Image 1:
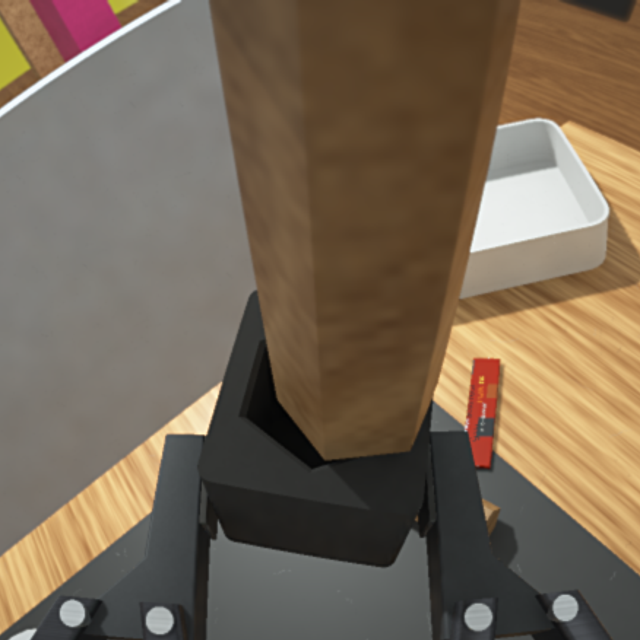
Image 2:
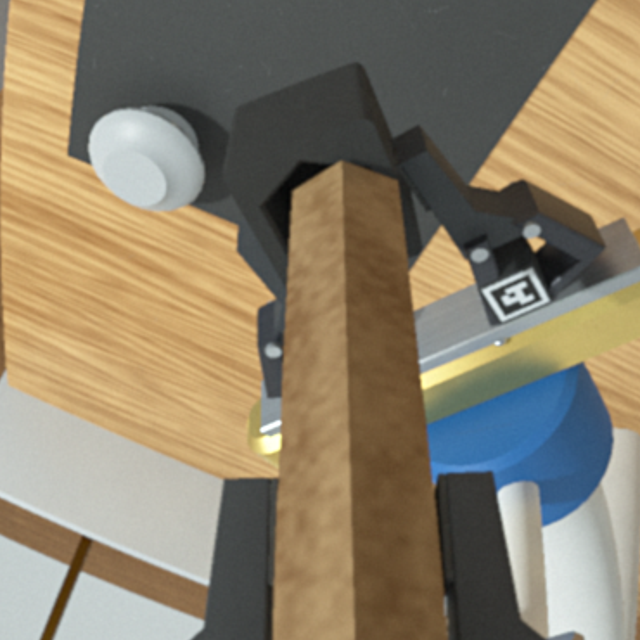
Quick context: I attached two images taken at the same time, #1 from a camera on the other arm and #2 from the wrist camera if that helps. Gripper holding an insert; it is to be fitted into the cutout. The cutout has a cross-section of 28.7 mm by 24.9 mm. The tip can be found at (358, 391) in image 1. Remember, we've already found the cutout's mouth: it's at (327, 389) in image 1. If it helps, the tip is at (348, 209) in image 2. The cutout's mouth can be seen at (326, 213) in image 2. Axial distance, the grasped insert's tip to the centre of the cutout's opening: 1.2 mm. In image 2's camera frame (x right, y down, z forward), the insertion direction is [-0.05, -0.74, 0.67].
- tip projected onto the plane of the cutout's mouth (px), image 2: (348, 206)
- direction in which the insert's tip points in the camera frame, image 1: [0.03, 0.54, 0.84]

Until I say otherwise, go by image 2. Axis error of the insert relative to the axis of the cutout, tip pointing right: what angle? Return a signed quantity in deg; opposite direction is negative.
1.5

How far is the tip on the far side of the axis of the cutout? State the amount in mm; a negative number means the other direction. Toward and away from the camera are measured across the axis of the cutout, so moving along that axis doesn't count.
-1.4

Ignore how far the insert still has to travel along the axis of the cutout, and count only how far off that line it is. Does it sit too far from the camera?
No.
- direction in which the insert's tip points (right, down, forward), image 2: [-0.03, -0.77, 0.64]
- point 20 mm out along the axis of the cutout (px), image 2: (328, 266)
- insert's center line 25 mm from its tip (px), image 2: (350, 283)
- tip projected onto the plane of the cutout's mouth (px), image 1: (358, 395)

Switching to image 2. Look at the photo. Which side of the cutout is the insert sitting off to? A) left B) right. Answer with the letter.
B

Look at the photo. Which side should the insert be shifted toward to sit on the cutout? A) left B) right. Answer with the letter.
A
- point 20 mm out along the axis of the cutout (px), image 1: (330, 315)

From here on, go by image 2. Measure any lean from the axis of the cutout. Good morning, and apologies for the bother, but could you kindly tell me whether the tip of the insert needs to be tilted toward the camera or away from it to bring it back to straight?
Away

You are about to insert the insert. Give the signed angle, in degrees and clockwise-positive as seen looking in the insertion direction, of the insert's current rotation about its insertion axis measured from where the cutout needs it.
+14.6°

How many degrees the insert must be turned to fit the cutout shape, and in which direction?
14.6° counterclockwise
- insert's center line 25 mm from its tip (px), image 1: (362, 297)
